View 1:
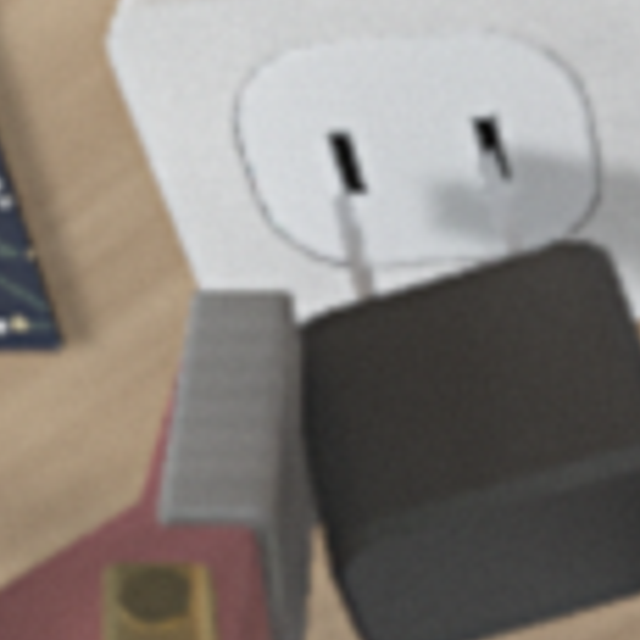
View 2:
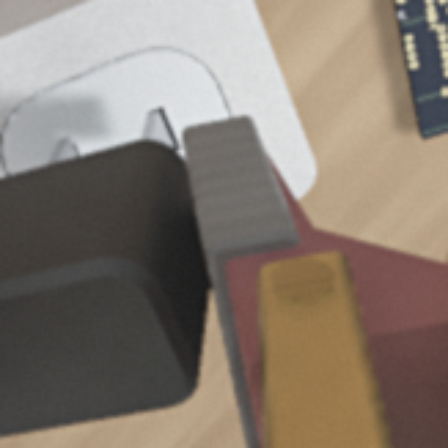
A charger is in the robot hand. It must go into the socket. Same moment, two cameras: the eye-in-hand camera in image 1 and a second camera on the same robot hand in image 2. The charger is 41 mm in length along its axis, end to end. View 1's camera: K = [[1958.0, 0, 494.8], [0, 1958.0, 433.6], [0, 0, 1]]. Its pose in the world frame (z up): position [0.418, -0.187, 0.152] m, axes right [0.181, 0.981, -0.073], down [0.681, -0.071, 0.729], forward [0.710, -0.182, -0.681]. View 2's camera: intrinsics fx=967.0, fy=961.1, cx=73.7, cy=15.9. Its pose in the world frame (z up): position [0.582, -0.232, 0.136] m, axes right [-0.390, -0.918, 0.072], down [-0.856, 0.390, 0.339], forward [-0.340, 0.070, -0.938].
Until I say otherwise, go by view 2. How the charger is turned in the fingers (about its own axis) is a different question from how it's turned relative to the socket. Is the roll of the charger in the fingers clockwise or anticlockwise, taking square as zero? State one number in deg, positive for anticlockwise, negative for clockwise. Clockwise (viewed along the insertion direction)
+11
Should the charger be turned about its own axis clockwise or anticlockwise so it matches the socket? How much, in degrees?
clockwise, 1°
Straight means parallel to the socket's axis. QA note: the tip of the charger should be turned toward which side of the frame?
Left
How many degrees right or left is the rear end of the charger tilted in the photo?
16° left.
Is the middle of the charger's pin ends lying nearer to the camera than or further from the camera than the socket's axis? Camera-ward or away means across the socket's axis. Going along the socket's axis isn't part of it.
nearer
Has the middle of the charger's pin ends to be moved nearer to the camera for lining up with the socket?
no
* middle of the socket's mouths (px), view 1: x=418, y=156
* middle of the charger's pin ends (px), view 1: x=419, y=197
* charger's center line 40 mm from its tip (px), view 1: x=521, y=557
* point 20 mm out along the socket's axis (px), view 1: x=393, y=316
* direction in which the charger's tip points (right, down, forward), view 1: [-0.21, -0.73, 0.65]
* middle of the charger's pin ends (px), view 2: x=117, y=144
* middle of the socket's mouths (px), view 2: x=120, y=148
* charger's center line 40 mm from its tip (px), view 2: x=45, y=354
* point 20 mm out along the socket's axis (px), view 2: x=140, y=230
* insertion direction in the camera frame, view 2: [-0.07, -0.34, 0.94]
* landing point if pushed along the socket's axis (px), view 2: x=115, y=134
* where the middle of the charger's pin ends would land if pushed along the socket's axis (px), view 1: x=422, y=177
